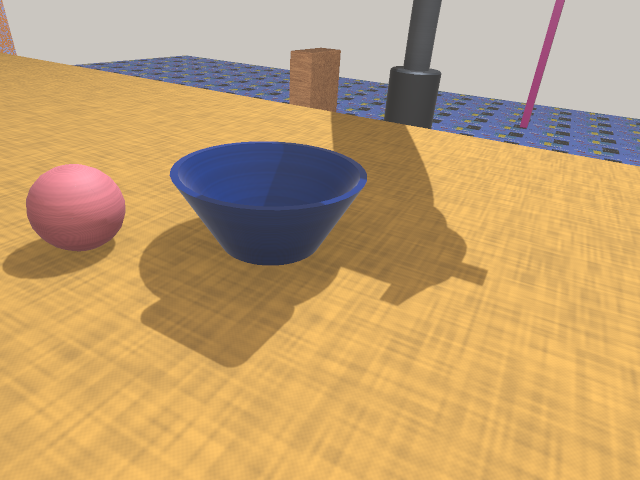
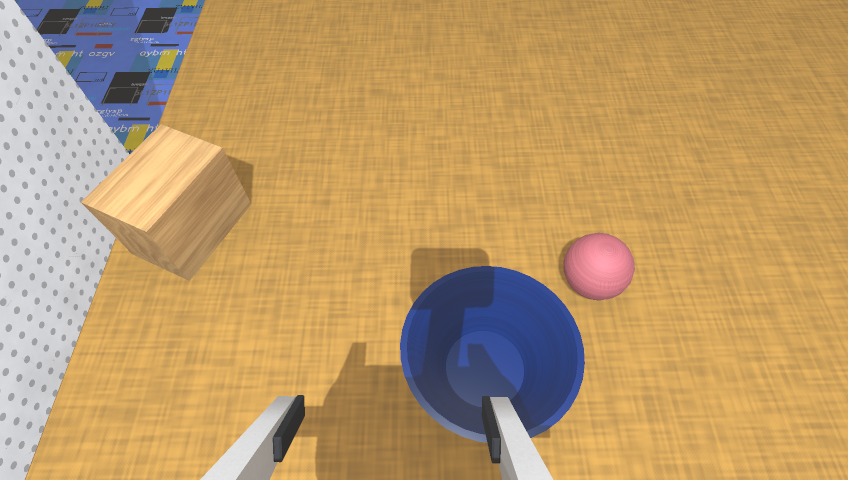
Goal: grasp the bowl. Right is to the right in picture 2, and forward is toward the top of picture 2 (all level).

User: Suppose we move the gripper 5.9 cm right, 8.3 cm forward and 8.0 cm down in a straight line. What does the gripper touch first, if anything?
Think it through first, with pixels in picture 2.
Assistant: Path of the gripper's tip: (393, 405) to (520, 280)
Height above the table: 13.3 cm to 5.3 cm
Nothing is in the way.
Answer: Nothing
